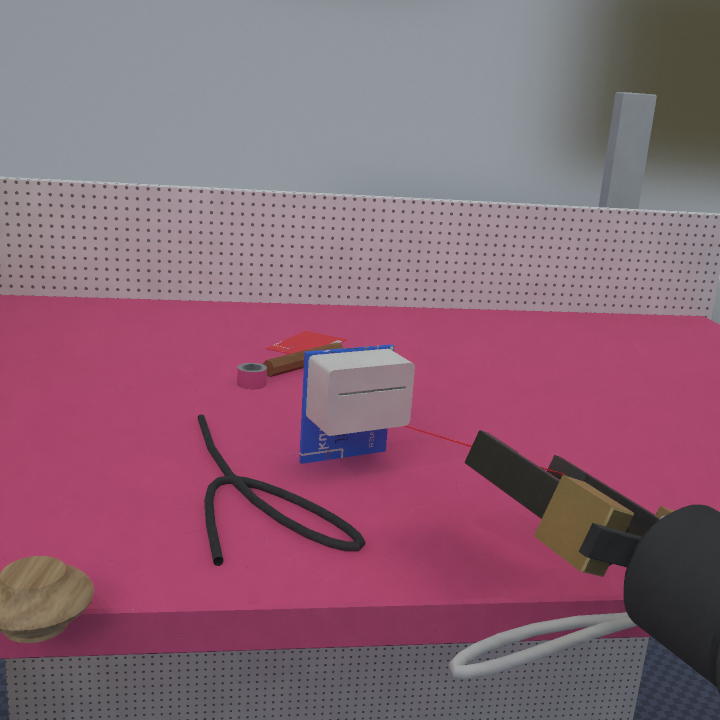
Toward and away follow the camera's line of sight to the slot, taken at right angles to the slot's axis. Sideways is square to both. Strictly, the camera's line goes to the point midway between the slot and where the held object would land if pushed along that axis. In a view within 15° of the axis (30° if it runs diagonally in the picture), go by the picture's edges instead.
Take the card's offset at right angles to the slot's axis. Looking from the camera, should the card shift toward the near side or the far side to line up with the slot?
Near side
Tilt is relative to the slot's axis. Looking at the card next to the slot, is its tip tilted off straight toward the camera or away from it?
Its tip is tilted off toward the camera.
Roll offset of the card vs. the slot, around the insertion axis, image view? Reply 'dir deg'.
cw 22
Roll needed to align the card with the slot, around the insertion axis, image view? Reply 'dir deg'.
ccw 22
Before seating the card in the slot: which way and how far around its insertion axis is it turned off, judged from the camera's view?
clockwise 22°
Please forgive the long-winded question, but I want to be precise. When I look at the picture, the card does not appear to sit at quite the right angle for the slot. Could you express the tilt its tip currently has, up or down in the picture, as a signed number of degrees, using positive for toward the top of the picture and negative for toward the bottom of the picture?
-13°
